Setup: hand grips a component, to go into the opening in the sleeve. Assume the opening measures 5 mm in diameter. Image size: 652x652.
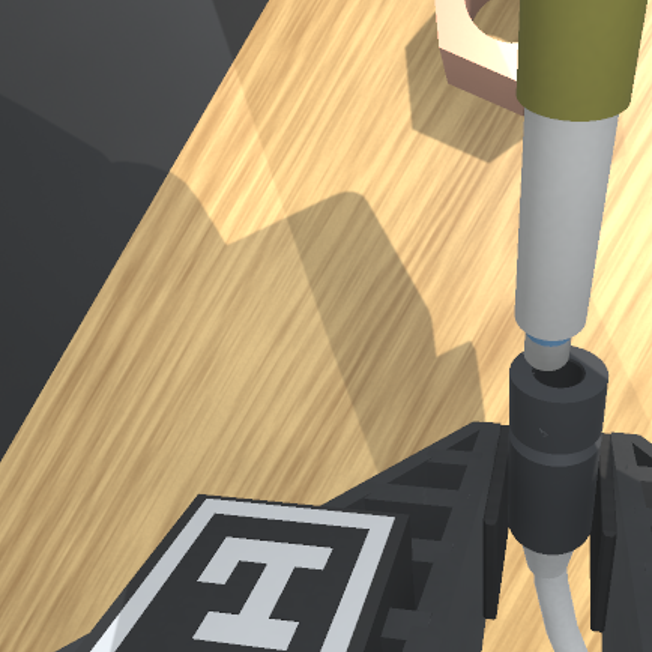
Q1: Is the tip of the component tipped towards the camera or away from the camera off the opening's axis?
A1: Away
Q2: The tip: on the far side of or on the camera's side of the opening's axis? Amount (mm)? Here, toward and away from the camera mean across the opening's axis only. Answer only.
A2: 1.9 mm to the far side
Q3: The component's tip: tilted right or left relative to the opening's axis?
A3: Left
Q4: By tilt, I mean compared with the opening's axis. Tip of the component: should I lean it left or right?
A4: Right.
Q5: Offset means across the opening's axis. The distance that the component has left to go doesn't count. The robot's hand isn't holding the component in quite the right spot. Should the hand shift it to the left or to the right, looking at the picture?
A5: It should shift it to the right.
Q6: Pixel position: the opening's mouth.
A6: [558, 371]
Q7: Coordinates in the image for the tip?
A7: [546, 355]
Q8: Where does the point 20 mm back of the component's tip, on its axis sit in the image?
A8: [563, 188]
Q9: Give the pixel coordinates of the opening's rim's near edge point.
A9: [558, 386]
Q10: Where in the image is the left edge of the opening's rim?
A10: [534, 370]
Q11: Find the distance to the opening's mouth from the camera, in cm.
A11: 6.5 cm
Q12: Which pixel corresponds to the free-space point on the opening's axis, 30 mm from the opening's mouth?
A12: [578, 57]
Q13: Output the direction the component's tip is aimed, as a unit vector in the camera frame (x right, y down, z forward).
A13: [-0.01, 0.72, 0.69]
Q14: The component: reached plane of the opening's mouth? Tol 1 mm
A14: Yes
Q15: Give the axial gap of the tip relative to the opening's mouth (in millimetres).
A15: 0.6
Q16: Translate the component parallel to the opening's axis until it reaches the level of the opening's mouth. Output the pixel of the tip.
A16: [546, 359]
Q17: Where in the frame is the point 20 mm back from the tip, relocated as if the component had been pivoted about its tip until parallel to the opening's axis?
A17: [555, 168]
